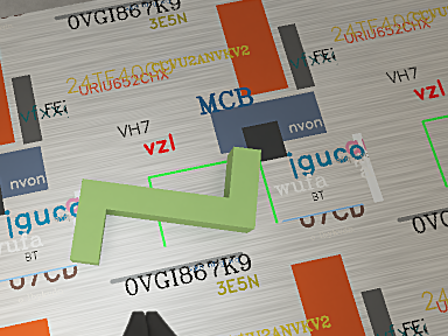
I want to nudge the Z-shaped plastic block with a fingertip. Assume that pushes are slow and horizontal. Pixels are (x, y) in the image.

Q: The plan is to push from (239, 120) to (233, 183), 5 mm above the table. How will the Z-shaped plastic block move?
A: It slides, and turns clockwise by about 20° (seen from above).
